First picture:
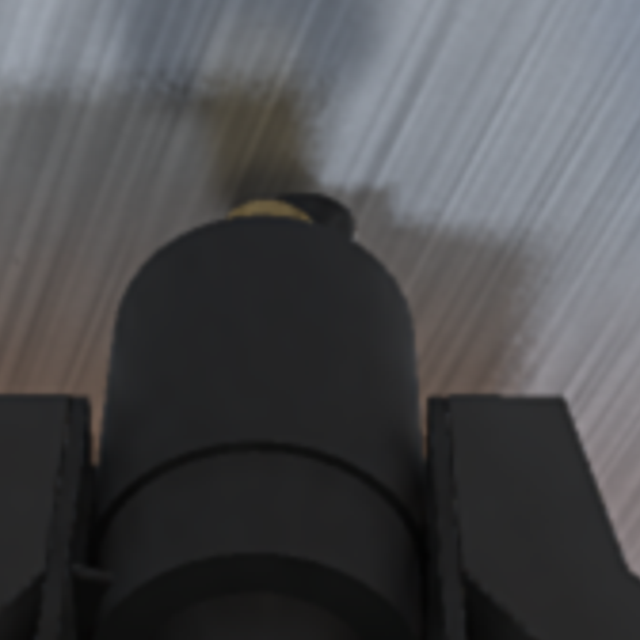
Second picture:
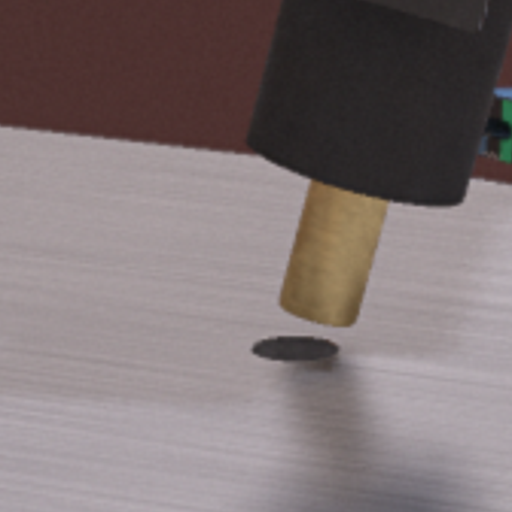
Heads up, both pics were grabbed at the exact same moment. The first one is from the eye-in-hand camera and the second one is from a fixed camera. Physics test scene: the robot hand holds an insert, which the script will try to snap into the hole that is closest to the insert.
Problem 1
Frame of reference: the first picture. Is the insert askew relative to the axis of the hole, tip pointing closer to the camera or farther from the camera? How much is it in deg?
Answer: 14.8 degrees farther
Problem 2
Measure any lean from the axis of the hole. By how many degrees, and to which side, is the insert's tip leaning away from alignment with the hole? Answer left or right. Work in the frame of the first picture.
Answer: 2.2 degrees, right
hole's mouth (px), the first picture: [301, 232]
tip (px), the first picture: [267, 243]
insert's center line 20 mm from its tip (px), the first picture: [263, 395]
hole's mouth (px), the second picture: [295, 348]
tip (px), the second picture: [316, 313]
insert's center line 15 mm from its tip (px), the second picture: [358, 159]
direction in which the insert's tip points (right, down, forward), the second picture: [-0.29, 0.92, 0.27]
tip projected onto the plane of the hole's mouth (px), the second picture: [317, 341]
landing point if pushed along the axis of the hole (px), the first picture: [265, 217]
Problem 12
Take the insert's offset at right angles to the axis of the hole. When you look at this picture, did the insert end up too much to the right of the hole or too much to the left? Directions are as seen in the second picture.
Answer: right
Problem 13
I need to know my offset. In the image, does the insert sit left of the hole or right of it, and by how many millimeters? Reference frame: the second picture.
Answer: Right of it, 2 mm
